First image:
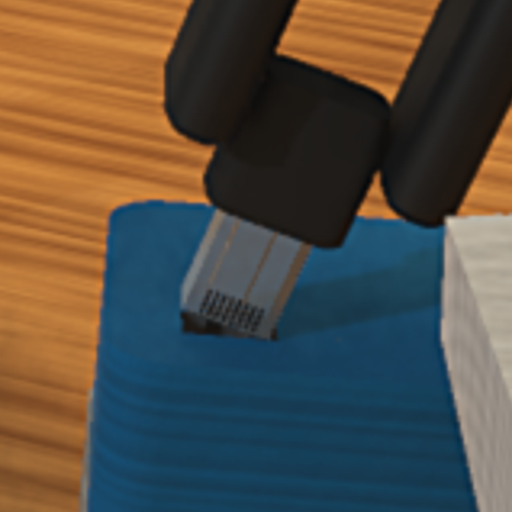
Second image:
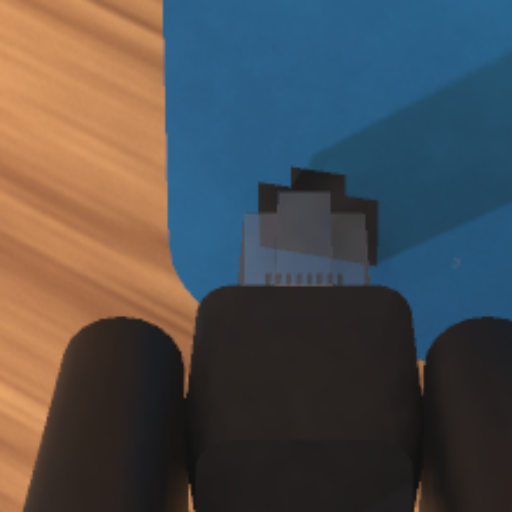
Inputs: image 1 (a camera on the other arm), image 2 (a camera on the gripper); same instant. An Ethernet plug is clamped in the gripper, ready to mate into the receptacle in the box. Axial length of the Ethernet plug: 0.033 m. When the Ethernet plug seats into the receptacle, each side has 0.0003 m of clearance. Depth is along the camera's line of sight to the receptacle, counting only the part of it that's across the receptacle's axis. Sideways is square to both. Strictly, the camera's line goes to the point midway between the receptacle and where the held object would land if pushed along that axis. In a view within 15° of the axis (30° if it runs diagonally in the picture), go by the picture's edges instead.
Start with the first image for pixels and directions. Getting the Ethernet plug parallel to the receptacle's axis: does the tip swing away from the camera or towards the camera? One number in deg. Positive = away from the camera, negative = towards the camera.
-1

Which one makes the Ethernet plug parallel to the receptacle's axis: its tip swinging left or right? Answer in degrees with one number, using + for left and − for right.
-17

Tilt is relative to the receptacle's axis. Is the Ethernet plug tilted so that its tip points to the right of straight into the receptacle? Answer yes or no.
no

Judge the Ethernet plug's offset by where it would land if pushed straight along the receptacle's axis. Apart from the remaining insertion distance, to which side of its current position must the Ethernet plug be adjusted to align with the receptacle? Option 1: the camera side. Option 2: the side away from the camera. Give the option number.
2

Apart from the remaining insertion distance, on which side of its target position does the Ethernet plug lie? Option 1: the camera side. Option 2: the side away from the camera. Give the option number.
1

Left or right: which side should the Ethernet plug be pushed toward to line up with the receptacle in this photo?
right

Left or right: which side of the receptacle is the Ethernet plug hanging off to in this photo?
left

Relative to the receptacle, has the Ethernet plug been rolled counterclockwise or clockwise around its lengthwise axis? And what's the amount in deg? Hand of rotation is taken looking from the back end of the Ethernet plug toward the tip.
0°
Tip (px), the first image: (224, 314)
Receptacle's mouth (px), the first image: (228, 325)
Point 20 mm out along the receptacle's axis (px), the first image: (245, 177)
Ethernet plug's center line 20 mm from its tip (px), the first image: (287, 178)
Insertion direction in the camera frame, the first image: [-0.08, 0.91, 0.40]
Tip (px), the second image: (304, 241)
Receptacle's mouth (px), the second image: (317, 223)
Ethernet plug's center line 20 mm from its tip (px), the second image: (304, 379)
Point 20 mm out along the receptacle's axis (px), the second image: (251, 344)
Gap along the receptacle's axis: 1.9 mm
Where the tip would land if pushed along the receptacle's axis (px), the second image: (309, 231)
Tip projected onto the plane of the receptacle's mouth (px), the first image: (222, 328)

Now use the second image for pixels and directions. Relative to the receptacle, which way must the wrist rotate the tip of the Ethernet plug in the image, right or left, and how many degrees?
Right, 16 degrees

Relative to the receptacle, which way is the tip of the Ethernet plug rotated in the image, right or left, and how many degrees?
Left, 16 degrees
